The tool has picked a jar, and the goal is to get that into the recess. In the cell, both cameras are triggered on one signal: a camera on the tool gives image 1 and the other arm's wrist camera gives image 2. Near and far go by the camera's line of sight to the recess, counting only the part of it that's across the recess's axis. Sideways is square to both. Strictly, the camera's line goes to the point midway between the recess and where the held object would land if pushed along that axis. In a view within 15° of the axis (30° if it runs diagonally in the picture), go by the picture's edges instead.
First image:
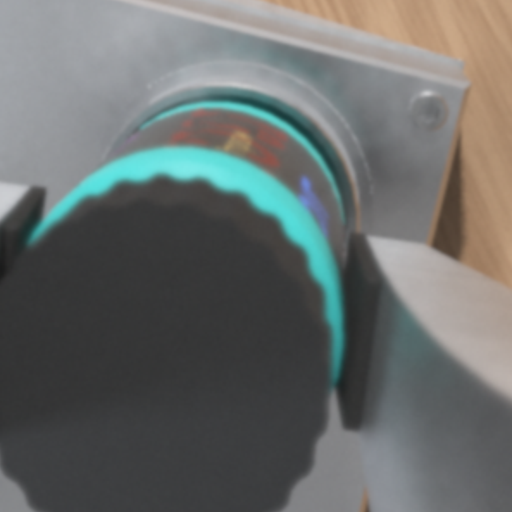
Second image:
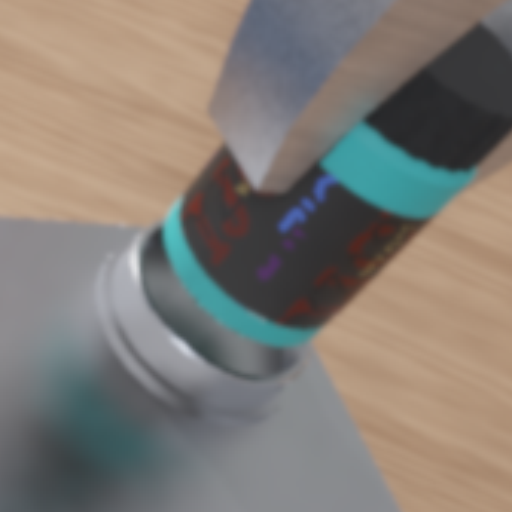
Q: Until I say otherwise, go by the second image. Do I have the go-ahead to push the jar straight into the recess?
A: Yes. It's lined up and straight, so slide it straight in.
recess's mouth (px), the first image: [222, 219]
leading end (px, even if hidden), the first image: [219, 225]
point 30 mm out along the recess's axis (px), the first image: [196, 279]
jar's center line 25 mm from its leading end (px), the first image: [196, 276]
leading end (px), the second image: [241, 274]
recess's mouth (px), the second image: [225, 295]
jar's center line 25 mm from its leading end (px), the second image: [320, 184]
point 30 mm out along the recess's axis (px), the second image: [320, 189]
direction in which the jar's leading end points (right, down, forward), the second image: [-0.50, 0.61, 0.62]
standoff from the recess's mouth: 5.6 mm
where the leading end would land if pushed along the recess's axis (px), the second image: [224, 293]
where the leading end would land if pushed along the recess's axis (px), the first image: [223, 216]
